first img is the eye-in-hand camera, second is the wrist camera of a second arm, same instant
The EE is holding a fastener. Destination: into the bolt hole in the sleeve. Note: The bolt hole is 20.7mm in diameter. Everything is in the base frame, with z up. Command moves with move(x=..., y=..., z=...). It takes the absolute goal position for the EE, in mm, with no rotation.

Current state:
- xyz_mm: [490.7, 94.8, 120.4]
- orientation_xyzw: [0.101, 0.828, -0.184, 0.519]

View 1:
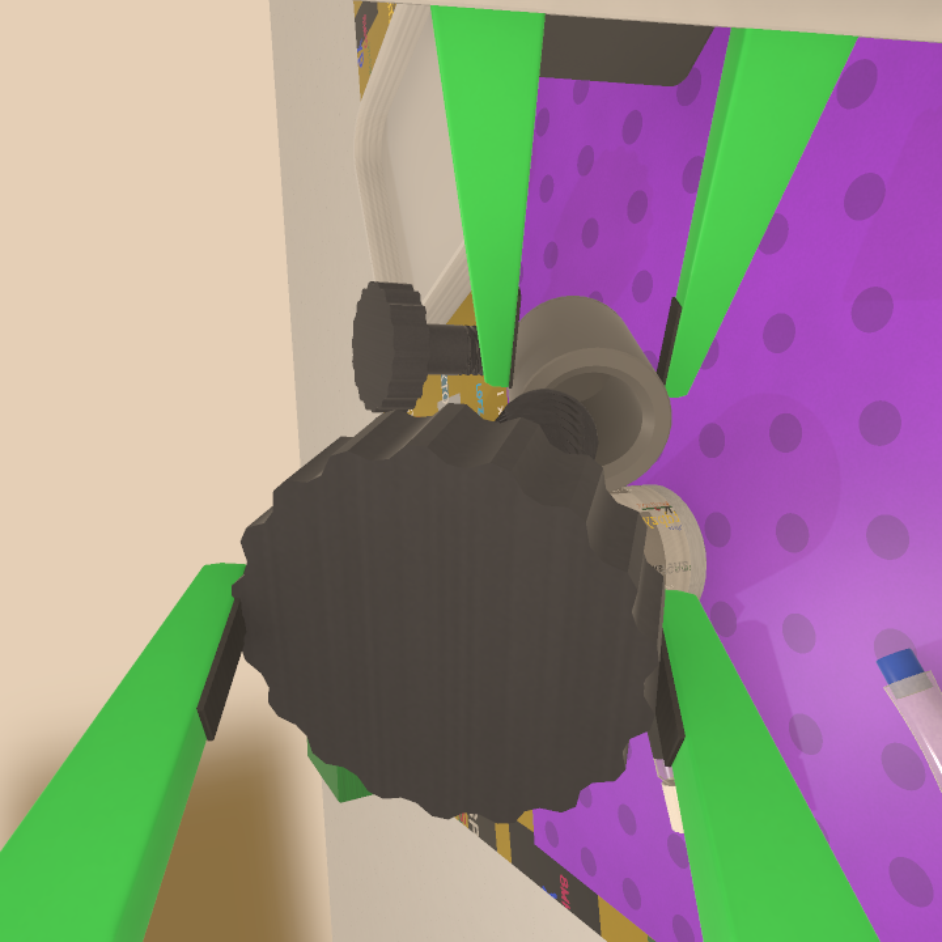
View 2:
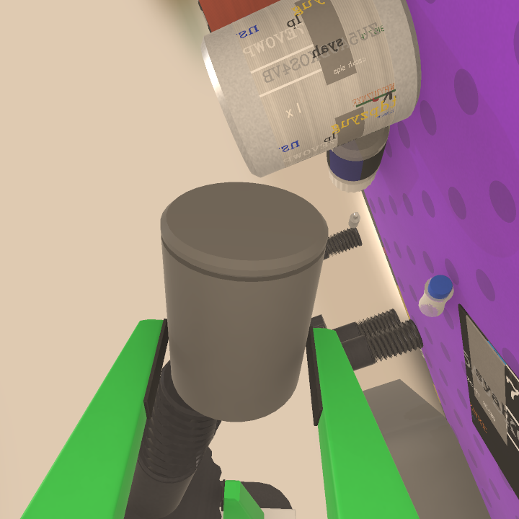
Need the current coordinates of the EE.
[490.7, 94.8, 120.4]
